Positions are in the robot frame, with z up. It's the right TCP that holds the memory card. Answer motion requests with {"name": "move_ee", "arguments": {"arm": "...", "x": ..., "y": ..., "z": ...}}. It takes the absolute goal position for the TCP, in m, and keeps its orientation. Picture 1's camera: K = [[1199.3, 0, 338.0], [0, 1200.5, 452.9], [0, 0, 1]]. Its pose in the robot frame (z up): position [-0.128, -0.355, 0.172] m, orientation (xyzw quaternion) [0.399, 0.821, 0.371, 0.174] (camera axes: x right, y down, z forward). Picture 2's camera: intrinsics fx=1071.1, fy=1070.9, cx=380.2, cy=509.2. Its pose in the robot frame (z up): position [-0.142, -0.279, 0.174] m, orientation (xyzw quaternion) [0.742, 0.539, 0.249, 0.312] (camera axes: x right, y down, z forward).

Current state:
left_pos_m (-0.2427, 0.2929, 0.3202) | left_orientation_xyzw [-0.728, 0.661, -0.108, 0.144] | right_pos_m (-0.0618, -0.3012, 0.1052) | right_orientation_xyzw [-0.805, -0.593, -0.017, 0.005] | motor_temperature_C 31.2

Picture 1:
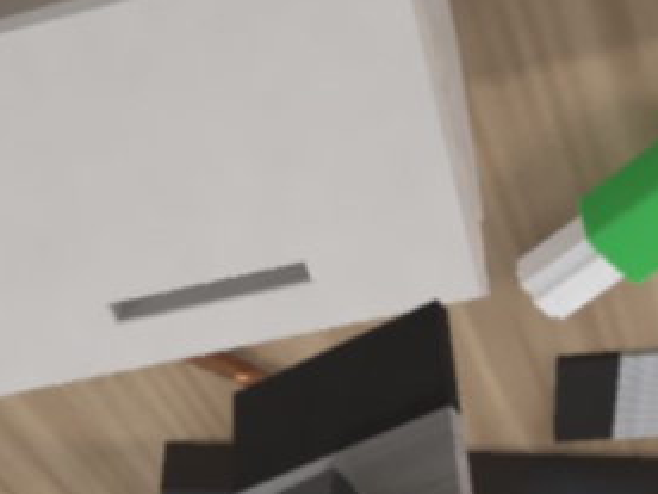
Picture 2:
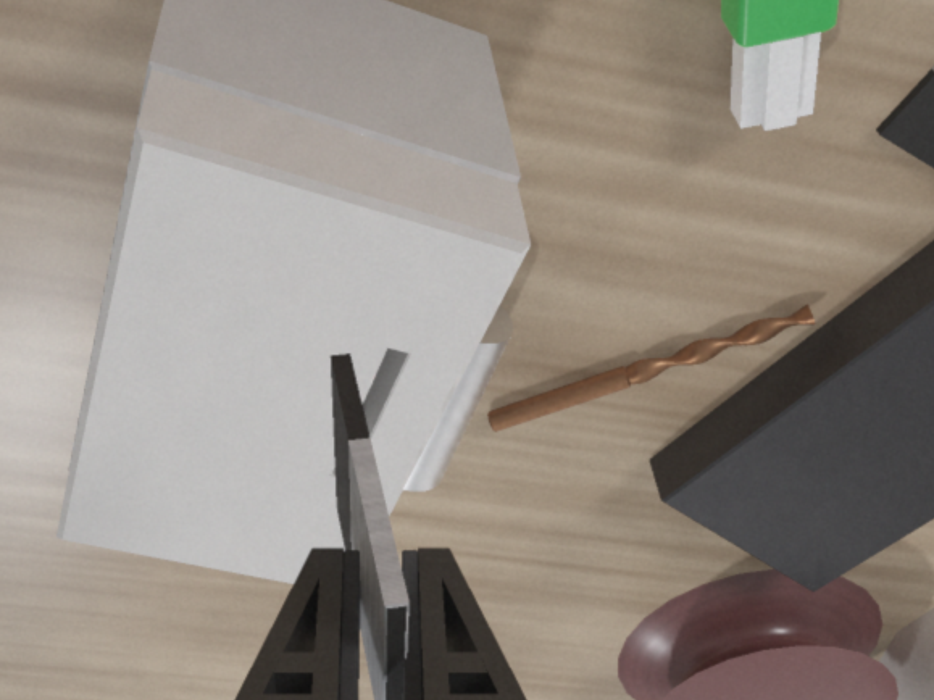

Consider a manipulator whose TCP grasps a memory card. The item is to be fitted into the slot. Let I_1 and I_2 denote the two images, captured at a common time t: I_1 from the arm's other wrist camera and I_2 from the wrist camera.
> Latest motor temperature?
31.2 C
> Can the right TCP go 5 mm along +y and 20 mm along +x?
{"name": "move_ee", "arguments": {"arm": "right", "x": -0.0418, "y": -0.2962, "z": 0.1052}}
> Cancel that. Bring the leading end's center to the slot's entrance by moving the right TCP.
{"name": "move_ee", "arguments": {"arm": "right", "x": -0.0412, "y": -0.3041, "z": 0.0798}}
